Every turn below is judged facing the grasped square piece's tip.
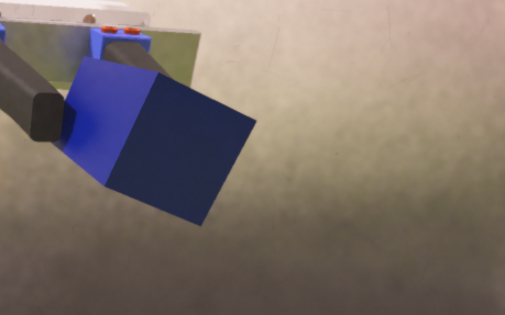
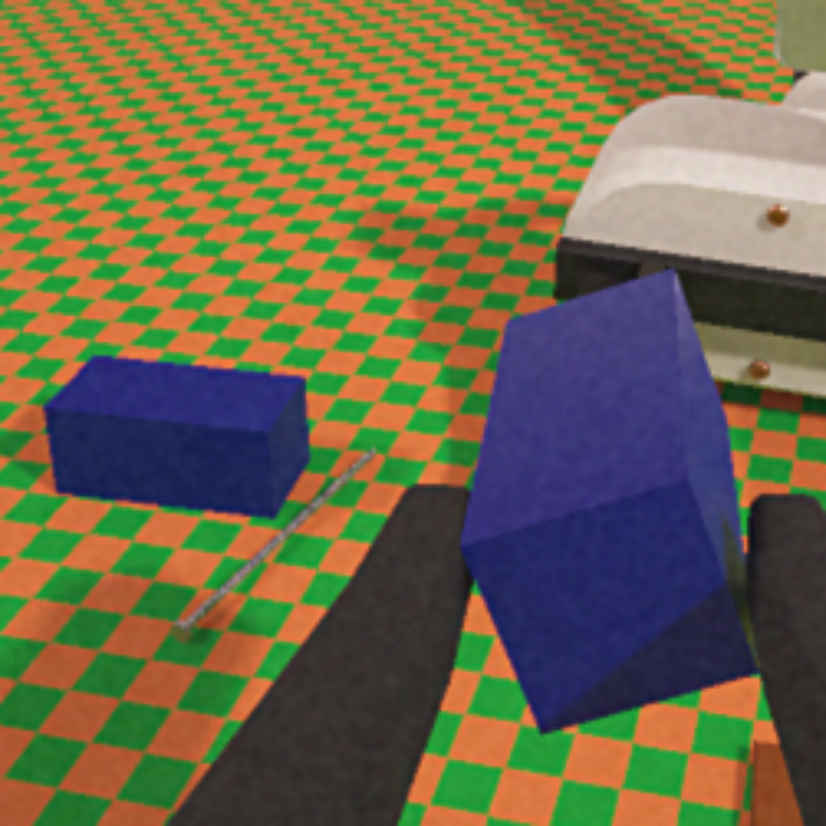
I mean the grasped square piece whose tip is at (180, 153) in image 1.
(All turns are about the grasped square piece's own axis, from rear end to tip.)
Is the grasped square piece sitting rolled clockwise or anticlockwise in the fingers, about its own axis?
clockwise
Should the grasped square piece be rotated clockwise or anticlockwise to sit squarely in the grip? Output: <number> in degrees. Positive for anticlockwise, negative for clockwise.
20
